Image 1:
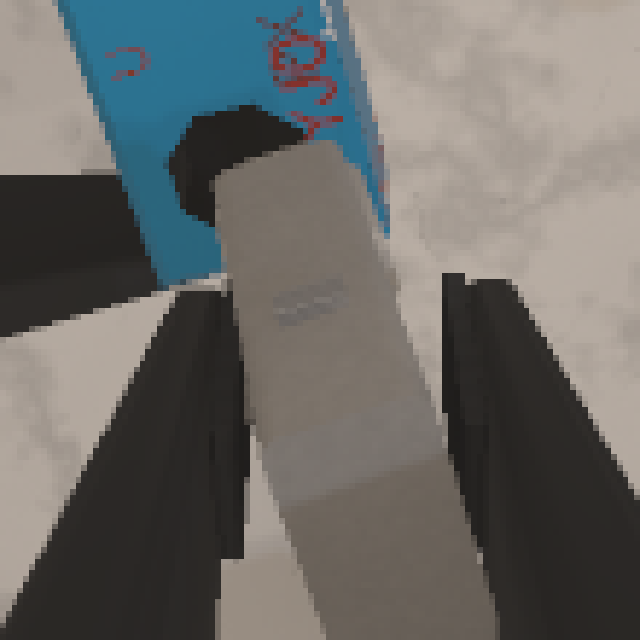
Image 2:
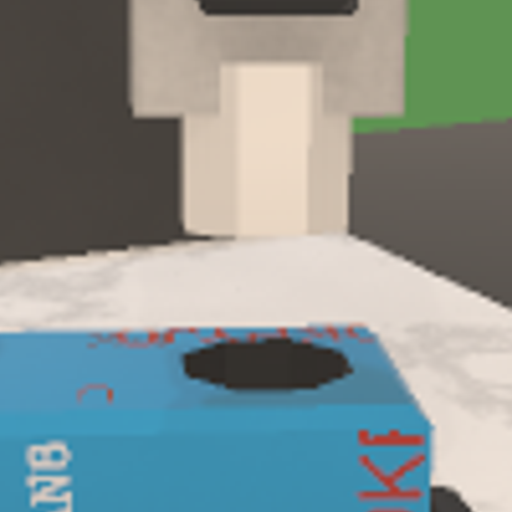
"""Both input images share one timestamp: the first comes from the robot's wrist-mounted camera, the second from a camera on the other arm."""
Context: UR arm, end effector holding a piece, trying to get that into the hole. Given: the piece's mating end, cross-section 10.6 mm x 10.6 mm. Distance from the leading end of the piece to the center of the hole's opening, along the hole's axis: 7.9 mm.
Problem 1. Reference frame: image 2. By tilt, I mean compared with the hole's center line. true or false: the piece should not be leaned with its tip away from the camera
false
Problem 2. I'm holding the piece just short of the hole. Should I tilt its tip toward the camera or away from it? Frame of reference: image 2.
Away from the camera.
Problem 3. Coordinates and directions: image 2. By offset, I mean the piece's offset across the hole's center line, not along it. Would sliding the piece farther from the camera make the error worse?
Yes
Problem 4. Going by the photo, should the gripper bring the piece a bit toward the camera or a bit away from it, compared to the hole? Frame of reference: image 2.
A bit toward the camera, 4.2 mm.
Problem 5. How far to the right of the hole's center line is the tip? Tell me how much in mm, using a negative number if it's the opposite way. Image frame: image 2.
-0.3
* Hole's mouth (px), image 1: [243, 172]
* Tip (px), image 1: [294, 212]
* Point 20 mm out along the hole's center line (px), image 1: [228, 318]
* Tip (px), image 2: [263, 230]
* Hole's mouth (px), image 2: [265, 363]
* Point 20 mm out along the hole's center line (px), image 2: [270, 46]
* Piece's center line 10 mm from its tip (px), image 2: [263, 75]
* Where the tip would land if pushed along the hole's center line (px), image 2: [261, 344]
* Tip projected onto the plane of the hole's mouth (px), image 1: [296, 161]
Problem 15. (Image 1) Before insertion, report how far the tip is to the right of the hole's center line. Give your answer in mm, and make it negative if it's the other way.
4.0
